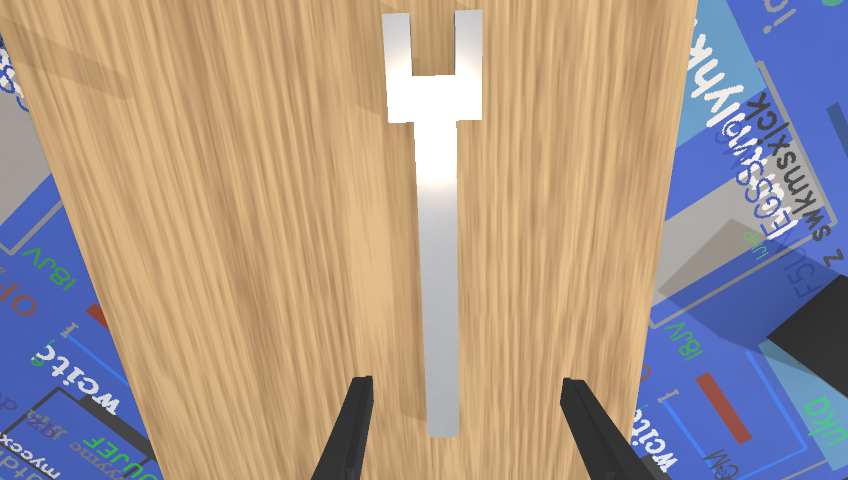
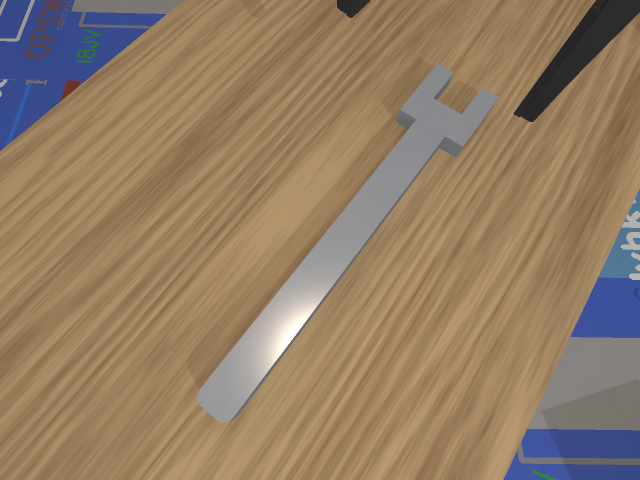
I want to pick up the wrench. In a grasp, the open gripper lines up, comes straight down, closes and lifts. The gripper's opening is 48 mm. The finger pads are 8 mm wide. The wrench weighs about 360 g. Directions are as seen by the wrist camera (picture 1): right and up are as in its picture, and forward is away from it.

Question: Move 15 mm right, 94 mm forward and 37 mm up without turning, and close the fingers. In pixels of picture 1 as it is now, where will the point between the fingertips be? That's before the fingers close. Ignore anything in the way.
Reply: (476, 243)

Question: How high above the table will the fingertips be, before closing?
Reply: 5 mm

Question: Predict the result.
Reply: A finger hits the wrench on the way in.
